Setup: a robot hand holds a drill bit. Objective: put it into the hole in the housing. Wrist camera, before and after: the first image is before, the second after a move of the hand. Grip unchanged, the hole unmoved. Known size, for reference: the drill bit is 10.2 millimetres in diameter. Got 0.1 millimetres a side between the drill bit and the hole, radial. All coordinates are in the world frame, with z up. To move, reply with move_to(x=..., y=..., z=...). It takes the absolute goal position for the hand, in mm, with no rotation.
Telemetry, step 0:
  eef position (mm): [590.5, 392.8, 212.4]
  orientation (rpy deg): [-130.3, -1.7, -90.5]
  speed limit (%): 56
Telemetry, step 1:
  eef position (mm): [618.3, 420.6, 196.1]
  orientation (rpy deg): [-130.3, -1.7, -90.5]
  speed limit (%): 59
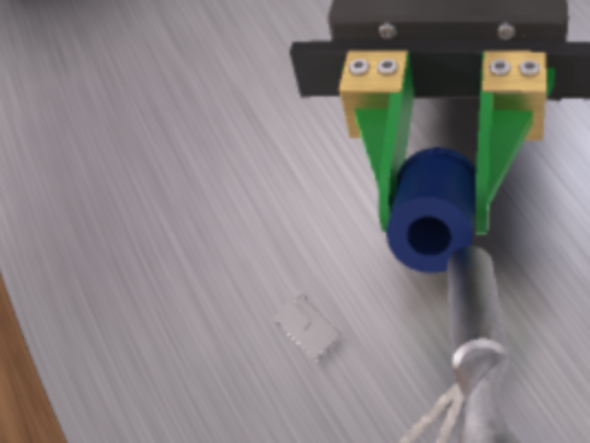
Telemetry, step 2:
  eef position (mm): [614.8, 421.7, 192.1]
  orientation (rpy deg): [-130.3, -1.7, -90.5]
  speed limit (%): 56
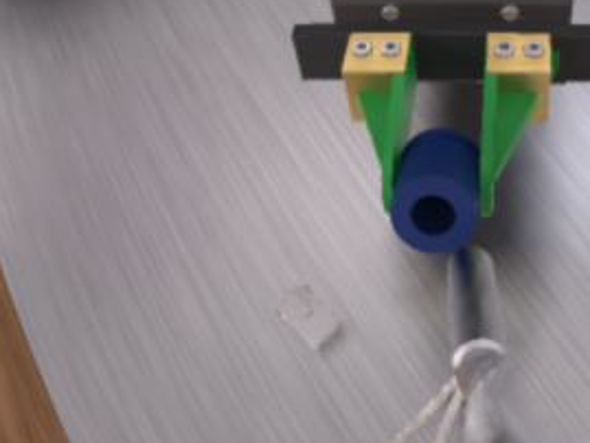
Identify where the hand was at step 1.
[618.3, 420.6, 196.1]
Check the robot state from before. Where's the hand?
[614.8, 421.7, 192.1]
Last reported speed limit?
56%
